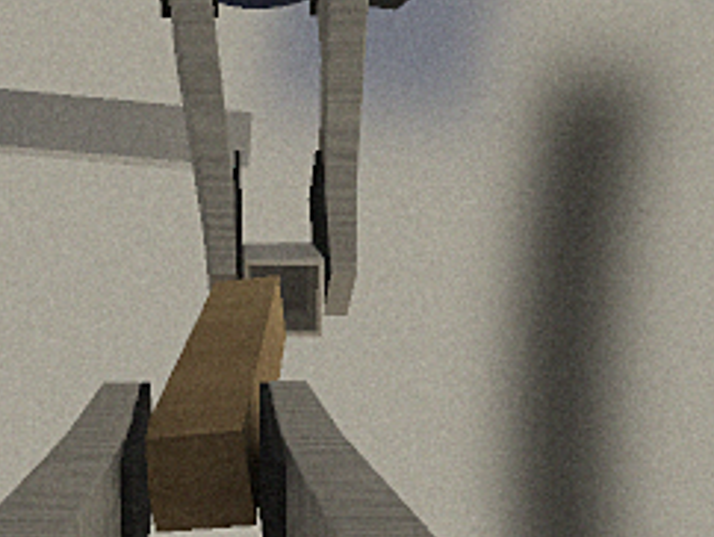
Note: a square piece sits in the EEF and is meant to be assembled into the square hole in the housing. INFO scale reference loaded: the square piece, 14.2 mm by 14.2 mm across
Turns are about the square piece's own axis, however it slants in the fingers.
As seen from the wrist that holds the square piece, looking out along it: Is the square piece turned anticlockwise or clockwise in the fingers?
anticlockwise
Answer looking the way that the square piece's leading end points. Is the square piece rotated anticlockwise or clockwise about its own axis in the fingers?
anticlockwise
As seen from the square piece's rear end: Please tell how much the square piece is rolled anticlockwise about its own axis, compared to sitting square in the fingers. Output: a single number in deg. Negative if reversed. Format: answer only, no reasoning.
8
